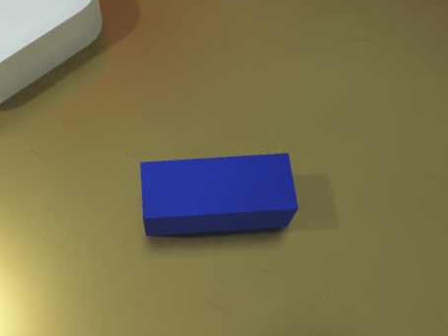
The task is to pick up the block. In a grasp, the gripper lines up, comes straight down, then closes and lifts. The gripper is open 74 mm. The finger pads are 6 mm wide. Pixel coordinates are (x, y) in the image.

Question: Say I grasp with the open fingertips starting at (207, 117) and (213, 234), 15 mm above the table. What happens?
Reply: It's held firmly, and lifts cleanly.
